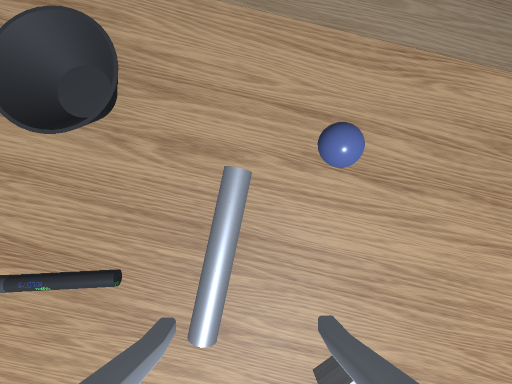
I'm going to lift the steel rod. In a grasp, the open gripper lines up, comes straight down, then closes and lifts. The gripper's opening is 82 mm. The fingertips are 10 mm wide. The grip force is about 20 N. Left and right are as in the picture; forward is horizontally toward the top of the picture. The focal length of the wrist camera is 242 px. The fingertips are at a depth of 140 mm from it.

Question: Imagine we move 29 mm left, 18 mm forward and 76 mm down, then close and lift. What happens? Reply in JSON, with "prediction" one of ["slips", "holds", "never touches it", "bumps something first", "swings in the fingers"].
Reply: {"prediction": "never touches it"}

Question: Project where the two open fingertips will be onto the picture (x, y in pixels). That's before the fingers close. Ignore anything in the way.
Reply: (168, 262) and (261, 261)

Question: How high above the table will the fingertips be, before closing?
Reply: 32 mm
